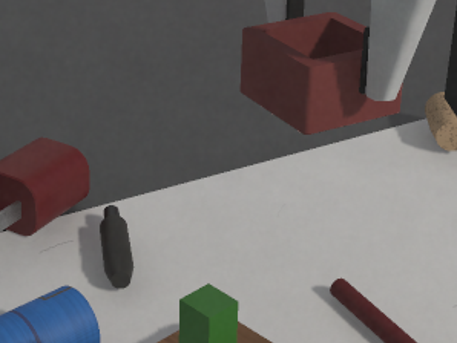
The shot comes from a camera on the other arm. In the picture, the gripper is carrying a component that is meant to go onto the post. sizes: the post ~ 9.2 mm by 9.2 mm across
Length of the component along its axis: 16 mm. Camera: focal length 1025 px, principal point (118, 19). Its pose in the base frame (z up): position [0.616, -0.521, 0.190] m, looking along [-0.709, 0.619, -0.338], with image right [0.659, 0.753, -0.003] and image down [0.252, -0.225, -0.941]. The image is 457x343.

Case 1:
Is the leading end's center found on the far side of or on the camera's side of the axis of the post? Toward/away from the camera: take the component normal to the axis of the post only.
far side
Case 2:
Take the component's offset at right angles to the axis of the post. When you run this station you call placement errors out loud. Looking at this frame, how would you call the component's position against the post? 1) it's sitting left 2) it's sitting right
2
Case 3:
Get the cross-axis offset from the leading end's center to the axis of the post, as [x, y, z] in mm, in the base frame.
[-0.9, -33.2, 0.0]
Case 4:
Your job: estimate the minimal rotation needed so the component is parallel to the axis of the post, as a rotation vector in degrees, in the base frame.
[0, 0, 0]
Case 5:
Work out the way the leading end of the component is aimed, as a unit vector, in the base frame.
[0.00, 0.00, -1.00]
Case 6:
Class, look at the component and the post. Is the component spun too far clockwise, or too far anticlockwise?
clockwise
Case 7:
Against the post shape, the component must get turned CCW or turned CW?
CCW
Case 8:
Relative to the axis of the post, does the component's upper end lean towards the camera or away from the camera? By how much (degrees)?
0.0°
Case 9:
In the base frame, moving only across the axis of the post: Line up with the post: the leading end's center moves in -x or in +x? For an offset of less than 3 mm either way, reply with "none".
none
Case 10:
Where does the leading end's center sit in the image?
(318, 102)
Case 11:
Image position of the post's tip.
(209, 300)
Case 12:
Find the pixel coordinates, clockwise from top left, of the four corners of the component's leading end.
(237, 91), (329, 72), (402, 112), (305, 136)
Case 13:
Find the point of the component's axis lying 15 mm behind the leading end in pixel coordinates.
(322, 40)
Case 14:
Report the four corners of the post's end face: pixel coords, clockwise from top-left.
(179, 299), (208, 283), (238, 301), (209, 318)
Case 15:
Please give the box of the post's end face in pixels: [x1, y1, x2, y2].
[179, 283, 238, 318]
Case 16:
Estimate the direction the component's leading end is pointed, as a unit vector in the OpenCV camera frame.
[0.00, 0.94, 0.34]
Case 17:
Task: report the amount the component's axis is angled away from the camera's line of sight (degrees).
66.1°
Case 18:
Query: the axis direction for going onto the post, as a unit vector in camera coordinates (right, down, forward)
[0.00, 0.94, 0.34]
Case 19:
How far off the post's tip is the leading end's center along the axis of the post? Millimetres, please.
38 mm
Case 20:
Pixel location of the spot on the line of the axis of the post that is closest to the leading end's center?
(213, 144)
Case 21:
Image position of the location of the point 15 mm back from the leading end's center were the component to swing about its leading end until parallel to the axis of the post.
(322, 40)
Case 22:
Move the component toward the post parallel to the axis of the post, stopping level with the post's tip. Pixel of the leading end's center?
(308, 247)
